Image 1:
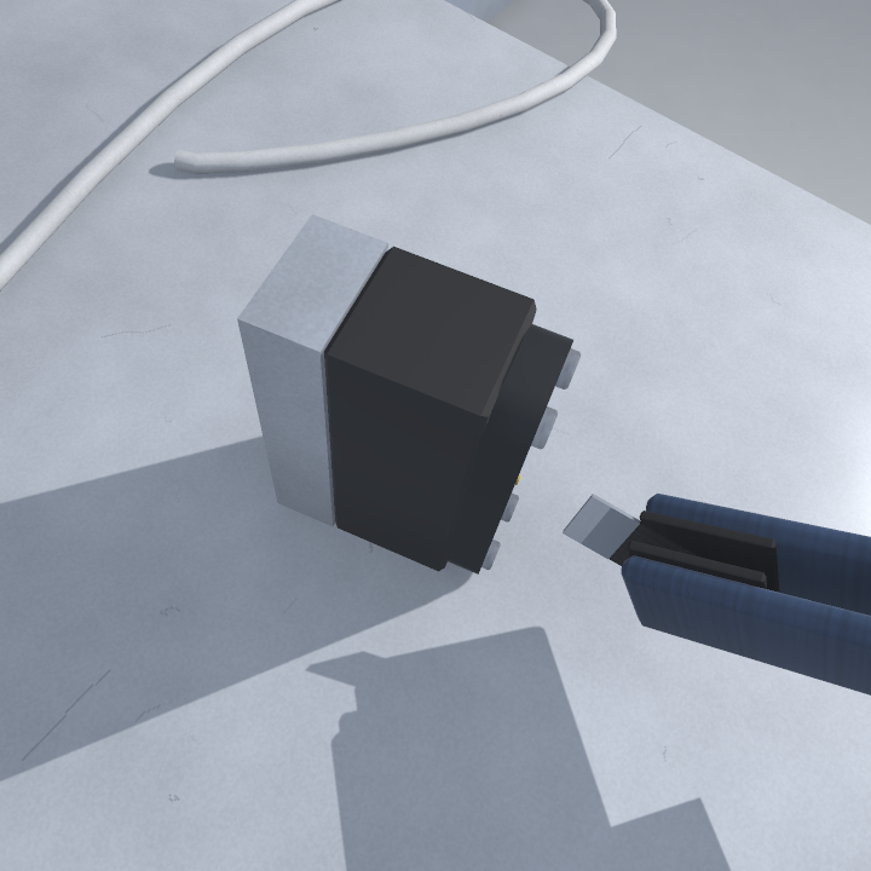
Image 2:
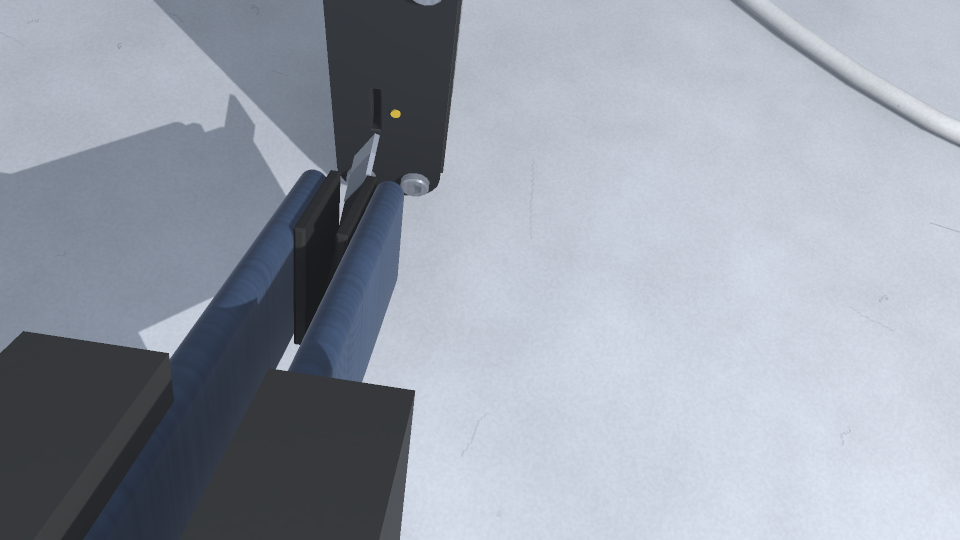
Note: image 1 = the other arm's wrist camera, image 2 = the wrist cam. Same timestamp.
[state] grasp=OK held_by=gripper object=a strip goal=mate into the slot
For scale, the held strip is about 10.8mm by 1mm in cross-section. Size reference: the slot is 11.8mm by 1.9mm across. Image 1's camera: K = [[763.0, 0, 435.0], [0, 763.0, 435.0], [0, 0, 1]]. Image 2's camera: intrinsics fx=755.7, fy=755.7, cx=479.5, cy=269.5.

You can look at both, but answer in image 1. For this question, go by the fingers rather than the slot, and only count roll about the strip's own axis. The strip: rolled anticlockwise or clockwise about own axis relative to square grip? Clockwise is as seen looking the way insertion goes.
clockwise
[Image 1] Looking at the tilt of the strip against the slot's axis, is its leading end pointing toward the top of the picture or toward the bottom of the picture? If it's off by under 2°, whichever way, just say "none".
up
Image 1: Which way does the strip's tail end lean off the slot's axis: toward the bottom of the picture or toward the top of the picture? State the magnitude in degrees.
down, 7°
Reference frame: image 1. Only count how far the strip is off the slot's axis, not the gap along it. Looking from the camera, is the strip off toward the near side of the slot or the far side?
Near side
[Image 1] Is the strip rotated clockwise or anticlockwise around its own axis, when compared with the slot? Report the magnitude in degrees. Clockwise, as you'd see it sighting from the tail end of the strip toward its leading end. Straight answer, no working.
clockwise, 24°
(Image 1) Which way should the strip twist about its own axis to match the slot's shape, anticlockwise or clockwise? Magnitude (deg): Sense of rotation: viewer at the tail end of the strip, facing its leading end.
anticlockwise, 24°
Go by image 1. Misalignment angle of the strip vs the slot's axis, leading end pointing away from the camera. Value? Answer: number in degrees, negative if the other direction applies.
-7
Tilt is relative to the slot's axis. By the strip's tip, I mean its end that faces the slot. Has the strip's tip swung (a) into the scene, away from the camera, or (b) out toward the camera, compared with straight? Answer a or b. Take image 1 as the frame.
b
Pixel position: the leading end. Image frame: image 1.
(577, 513)
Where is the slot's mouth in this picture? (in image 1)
(510, 496)
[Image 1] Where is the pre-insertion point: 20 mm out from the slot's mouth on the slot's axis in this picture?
(608, 537)
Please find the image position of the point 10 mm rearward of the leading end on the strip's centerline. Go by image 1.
(623, 540)
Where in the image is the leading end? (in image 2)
(366, 146)
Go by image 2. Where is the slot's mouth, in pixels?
(375, 110)
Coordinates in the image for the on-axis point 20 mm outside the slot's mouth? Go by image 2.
(361, 189)
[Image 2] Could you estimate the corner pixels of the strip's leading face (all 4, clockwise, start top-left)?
(375, 133), (379, 135), (358, 157), (354, 156)
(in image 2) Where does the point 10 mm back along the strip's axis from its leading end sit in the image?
(356, 192)
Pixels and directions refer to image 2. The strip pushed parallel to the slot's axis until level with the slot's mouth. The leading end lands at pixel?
(375, 96)
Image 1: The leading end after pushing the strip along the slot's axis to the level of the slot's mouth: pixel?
(513, 487)
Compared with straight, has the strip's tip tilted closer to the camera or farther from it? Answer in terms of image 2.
Closer to the camera.
